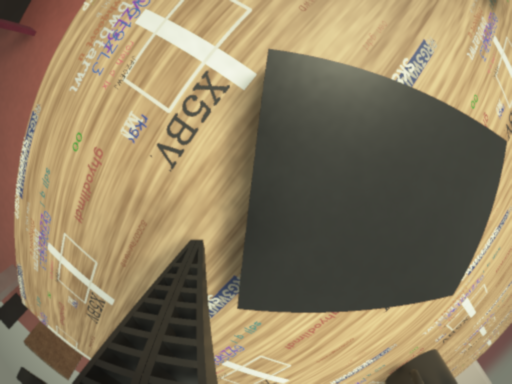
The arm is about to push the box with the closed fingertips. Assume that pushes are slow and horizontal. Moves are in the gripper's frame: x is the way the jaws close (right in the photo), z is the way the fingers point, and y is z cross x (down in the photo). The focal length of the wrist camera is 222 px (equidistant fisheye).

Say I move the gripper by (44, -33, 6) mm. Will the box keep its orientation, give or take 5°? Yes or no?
No

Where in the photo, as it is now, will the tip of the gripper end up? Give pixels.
(291, 175)

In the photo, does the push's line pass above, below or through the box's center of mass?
Above it
